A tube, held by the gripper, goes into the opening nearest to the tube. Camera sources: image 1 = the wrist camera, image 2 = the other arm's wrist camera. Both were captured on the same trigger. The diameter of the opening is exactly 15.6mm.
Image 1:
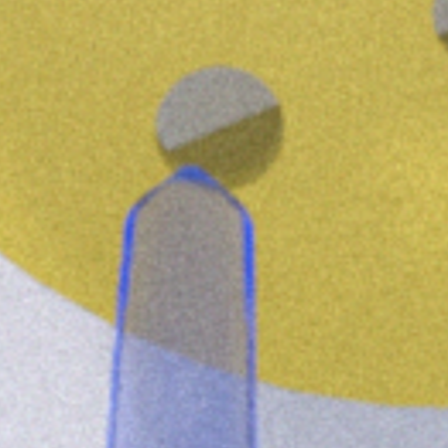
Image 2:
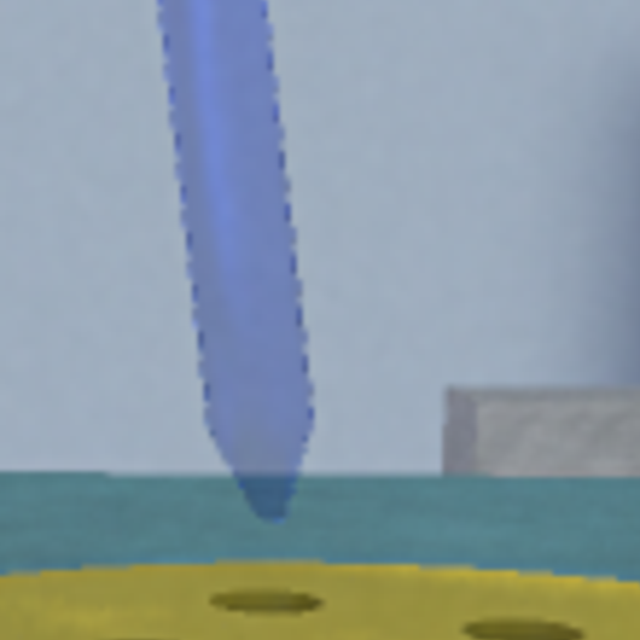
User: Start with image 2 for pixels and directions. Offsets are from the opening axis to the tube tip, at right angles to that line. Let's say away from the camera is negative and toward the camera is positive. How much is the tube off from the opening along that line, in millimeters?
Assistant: -4.8 mm

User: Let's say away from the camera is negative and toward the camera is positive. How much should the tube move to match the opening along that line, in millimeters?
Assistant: +4.8 mm

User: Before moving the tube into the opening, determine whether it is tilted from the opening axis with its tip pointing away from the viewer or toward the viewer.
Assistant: toward

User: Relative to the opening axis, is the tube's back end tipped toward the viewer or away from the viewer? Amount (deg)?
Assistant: 11° away

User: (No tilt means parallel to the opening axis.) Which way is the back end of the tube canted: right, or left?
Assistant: It's canted left.

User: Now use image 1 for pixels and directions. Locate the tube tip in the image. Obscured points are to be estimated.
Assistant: (190, 179)

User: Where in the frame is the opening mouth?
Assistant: (219, 129)

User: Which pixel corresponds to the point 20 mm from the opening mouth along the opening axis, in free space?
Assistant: (223, 174)

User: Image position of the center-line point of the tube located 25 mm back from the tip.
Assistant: (186, 295)

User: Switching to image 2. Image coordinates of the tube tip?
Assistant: (272, 520)

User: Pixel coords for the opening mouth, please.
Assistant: (266, 601)

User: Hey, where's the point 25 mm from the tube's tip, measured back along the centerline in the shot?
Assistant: (250, 336)

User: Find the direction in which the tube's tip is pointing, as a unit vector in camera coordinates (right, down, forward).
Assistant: [0.12, 0.99, 0.06]

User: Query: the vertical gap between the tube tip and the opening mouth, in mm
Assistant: 10.4

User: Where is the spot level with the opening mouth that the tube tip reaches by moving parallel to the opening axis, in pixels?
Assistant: (270, 594)

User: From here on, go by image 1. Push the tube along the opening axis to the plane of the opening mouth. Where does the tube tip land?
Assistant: (189, 155)
